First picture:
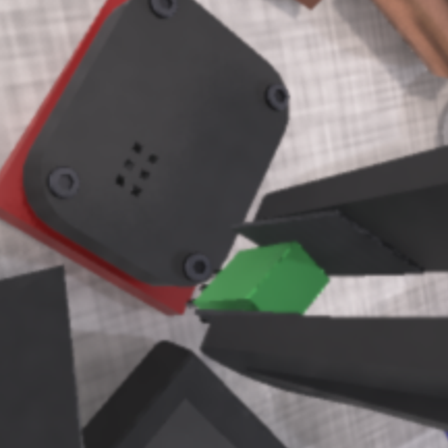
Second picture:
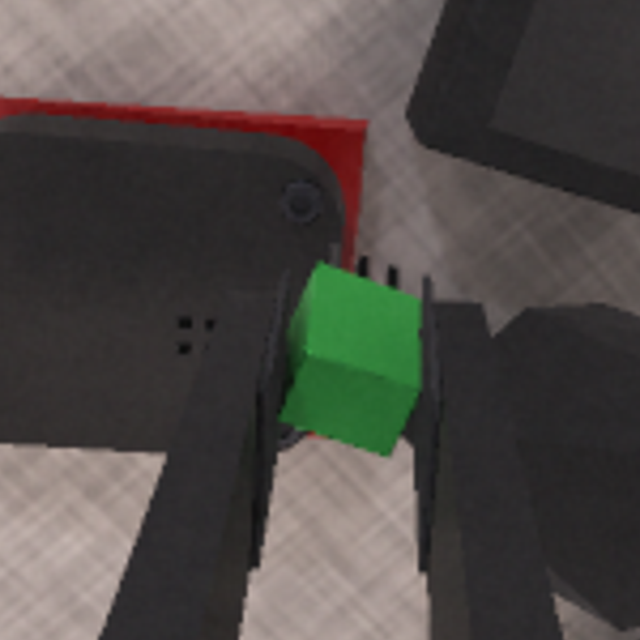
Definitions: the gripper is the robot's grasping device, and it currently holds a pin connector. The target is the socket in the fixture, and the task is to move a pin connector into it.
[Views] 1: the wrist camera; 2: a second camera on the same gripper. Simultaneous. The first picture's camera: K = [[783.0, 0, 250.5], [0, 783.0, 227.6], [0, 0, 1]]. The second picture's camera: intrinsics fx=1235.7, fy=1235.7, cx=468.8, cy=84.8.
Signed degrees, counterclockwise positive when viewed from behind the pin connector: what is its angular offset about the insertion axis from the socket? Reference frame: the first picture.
-17
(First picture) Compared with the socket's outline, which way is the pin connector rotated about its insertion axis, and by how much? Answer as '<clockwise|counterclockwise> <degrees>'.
clockwise 17
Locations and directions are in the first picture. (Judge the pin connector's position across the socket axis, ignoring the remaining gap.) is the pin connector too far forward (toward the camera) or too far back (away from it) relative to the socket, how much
too far back, 3.1 mm
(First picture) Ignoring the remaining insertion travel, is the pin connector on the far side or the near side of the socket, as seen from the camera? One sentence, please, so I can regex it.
It is on the far side.
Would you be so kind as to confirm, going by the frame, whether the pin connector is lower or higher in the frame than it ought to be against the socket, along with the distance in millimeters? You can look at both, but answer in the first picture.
Lower, 23.1 mm
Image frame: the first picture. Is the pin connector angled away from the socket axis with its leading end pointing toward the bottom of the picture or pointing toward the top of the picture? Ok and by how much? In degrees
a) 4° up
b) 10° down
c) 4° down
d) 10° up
c
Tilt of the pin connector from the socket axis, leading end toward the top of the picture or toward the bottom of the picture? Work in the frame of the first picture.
down
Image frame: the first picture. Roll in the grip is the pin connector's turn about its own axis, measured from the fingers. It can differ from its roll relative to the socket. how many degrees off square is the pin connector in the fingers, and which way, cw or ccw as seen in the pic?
19° cw
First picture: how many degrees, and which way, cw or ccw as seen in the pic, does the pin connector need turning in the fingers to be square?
19° ccw
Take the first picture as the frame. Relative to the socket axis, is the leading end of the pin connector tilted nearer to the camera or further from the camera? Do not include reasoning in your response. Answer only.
further
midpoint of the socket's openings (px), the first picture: [136, 169]
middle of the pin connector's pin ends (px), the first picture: [209, 296]
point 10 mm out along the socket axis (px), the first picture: [163, 162]
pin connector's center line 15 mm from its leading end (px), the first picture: [251, 292]
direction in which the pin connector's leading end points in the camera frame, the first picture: [-0.47, 0.12, 0.87]
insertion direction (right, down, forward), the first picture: [-0.56, 0.05, 0.82]
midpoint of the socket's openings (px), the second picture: [212, 338]
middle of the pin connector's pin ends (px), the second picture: [357, 272]
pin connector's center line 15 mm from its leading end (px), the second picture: [352, 342]
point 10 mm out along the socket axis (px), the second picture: [200, 374]
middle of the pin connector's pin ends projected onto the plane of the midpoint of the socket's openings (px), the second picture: [360, 228]
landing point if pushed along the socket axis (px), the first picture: [165, 294]
